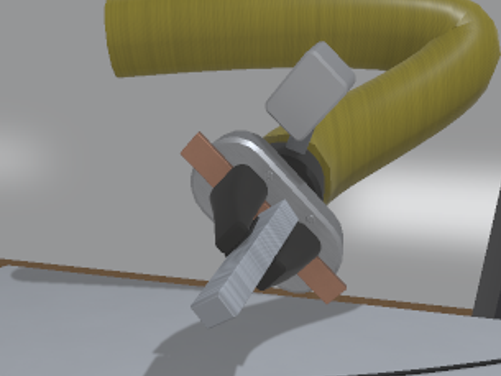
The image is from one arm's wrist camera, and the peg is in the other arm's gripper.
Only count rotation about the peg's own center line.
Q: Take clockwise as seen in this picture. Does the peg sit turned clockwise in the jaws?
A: yes

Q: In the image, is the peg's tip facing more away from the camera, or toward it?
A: toward
